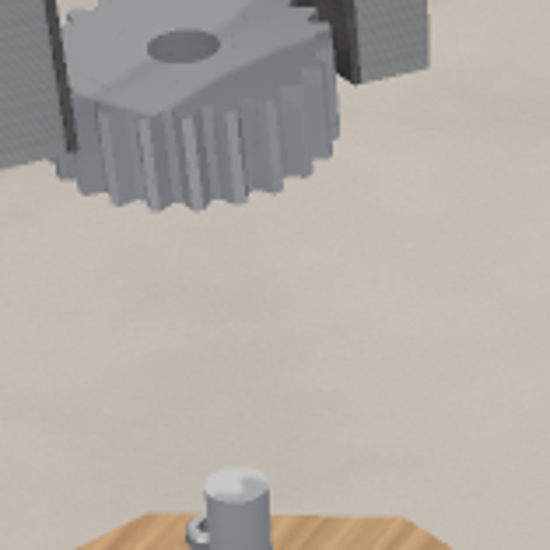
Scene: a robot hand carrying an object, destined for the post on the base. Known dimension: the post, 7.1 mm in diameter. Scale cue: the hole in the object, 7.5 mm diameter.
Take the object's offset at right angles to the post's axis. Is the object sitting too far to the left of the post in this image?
Yes
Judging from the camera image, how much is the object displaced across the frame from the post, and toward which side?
2 mm toward the left
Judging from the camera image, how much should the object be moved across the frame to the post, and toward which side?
2 mm toward the right
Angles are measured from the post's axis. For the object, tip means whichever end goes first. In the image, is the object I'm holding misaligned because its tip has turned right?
Yes
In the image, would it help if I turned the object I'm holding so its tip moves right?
No
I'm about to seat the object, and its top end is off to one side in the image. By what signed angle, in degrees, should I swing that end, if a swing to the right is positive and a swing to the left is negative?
2°
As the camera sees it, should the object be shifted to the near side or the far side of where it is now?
the near side
